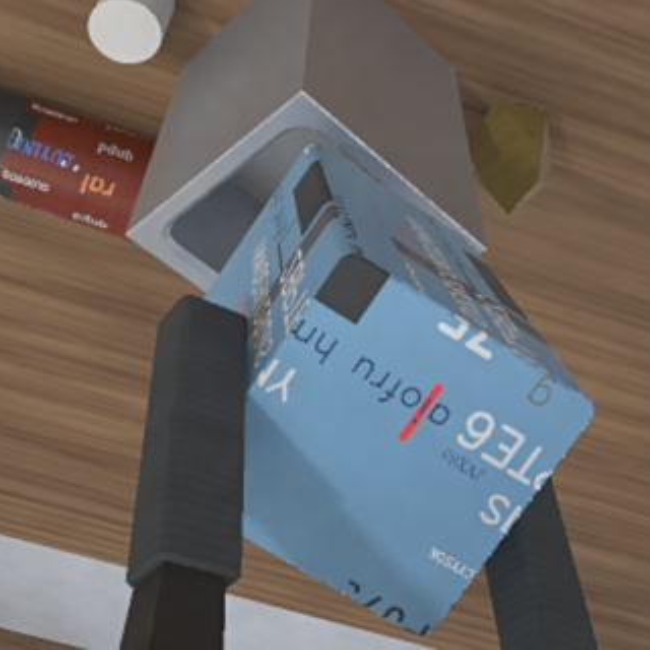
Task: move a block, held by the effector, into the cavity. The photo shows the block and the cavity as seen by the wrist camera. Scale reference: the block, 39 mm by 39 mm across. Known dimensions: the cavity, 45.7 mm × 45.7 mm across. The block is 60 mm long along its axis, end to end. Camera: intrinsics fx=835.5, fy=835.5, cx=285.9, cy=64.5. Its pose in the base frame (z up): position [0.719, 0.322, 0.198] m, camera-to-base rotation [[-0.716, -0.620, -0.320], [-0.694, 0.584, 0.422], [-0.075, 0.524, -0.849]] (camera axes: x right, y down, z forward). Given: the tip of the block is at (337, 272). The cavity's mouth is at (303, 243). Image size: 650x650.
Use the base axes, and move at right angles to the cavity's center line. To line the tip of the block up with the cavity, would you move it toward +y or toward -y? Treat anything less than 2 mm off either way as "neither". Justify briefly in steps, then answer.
Move to the right ≈ -7.6 mm, along [-0.73, -0.68, 0.00]
Move further from the camera ≈ 9.8 mm, along [-0.68, 0.73, 0.00]
y: -7.6 × -0.68 + 9.8 × 0.73 = 12.3 mm
Answer: +y

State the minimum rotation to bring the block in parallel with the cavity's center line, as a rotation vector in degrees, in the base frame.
[-22, -12, 0]

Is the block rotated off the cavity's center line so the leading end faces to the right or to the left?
left

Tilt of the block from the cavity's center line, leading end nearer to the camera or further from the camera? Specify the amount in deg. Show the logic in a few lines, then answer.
If it were straight, the block would be seen about 46° from end-on
It's seen about 23° from end-on
Its back end leans 46 - 23 = 23° nearer to the camera, so its leading end points further from the camera
Answer: 23 degrees further

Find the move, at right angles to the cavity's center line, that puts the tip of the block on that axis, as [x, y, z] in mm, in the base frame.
[-1.1, 12.4, 0.0]

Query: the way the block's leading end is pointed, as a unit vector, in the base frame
[-0.20, 0.37, -0.91]

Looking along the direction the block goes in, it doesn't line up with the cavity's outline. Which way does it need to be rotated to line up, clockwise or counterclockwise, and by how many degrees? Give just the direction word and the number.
clockwise 11

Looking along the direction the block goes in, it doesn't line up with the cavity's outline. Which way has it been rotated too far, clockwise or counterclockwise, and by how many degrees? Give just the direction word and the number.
counterclockwise 11

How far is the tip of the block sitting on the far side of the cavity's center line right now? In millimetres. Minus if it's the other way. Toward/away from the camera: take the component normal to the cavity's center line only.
-9.8

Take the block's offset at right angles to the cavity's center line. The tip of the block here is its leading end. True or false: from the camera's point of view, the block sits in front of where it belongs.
True

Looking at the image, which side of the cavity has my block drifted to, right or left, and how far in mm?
Right, 7.6 mm

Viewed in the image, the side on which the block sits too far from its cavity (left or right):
Right
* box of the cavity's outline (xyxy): [159, 124, 450, 342]
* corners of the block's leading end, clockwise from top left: (311, 141), (471, 244), (362, 397), (203, 300)
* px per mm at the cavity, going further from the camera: 3.3
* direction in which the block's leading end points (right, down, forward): [-0.05, -0.14, 0.99]
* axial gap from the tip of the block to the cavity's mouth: 17.8 mm
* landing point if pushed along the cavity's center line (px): (339, 211)
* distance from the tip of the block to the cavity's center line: 12.4 mm
